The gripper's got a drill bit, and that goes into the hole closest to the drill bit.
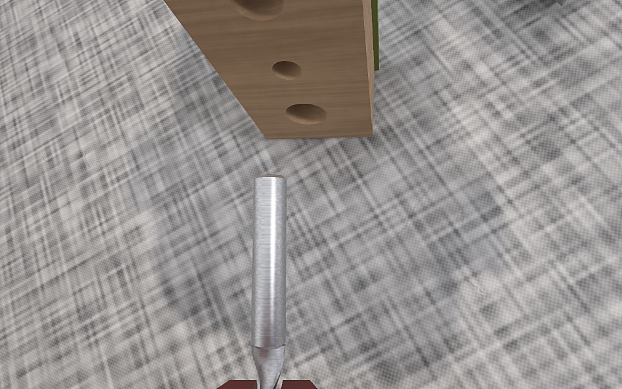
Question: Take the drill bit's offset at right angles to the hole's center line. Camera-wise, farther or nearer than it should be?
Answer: Nearer

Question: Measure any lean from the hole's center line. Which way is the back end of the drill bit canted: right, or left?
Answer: It's canted right.

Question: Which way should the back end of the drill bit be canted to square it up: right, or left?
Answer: It should be canted left.

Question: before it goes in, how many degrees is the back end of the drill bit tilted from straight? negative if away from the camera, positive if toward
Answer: -9°

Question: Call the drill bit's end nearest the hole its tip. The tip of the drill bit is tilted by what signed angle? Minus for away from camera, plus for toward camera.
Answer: +9°

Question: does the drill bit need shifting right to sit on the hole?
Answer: yes
